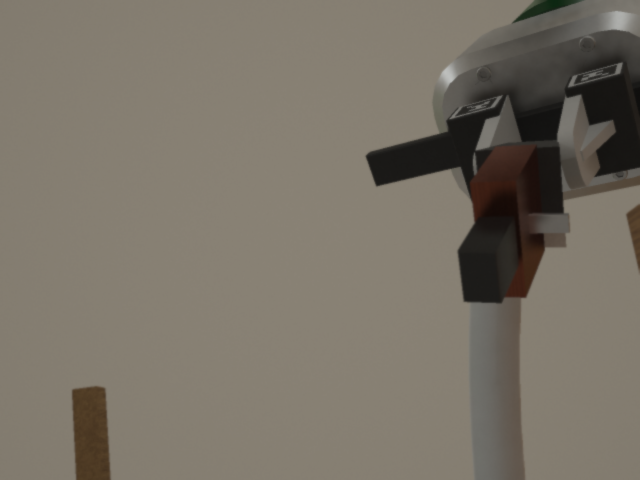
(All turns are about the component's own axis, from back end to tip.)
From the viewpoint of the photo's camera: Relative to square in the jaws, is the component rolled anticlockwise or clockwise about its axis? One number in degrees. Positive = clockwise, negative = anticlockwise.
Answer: +11
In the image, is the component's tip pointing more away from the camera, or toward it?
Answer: toward
